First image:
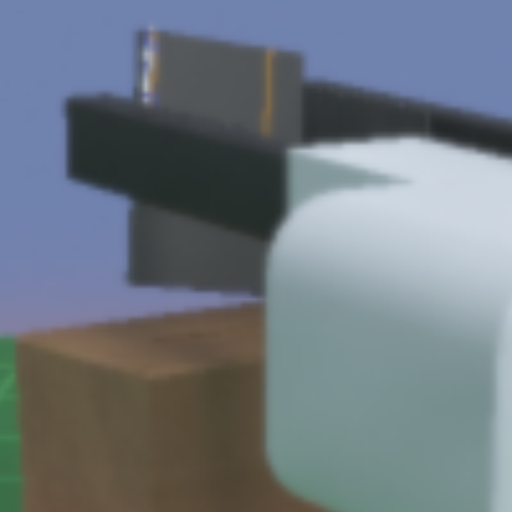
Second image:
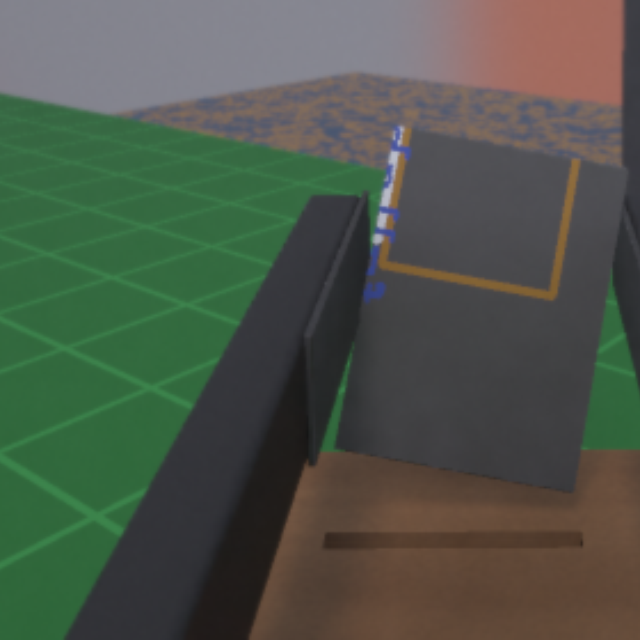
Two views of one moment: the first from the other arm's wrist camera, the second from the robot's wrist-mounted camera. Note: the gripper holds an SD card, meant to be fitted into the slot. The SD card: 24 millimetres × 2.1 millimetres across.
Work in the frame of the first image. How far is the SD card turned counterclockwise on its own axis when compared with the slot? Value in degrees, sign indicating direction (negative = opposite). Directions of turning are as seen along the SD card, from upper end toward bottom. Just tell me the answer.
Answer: -1

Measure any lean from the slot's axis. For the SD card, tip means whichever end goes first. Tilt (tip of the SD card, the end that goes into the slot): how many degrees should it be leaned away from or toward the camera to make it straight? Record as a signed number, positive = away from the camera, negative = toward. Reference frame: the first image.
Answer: 13°

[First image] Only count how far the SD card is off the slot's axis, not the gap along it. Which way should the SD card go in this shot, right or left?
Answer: It should go right.

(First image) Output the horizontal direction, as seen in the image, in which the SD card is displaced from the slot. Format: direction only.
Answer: left

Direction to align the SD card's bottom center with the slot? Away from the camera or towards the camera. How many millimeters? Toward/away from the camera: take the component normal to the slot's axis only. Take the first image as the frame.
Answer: Towards, 4 mm

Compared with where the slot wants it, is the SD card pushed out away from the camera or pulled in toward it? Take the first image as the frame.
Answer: Pushed out

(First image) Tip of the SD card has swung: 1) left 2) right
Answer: 1

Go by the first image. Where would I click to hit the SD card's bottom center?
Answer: (211, 291)

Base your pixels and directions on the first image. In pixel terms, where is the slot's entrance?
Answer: (234, 329)

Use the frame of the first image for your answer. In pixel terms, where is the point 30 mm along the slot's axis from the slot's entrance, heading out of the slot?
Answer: (226, 91)

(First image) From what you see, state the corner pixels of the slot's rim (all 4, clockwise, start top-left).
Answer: (146, 340), (308, 317), (319, 319), (156, 342)

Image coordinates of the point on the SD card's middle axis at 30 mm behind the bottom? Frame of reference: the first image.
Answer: (221, 57)

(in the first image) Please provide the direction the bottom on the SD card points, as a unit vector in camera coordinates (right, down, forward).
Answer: [-0.05, 1.00, 0.03]

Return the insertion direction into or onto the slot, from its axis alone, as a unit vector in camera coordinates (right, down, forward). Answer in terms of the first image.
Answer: [0.02, 0.97, 0.25]

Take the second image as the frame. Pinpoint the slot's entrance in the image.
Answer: (452, 539)

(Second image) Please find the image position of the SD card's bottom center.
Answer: (454, 467)

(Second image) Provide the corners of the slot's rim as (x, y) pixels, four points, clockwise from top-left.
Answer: (325, 532), (580, 530), (583, 547), (321, 549)

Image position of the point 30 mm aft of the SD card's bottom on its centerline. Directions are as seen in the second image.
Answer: (508, 166)

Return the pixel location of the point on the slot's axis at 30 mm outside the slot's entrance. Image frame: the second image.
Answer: (451, 227)

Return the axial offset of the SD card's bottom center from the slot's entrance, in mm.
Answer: 4 mm

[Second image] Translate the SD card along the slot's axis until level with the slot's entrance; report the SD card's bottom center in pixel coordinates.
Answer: (454, 509)

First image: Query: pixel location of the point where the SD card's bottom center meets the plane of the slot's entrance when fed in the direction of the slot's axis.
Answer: (213, 324)

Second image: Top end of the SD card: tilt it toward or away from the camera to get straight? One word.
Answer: toward
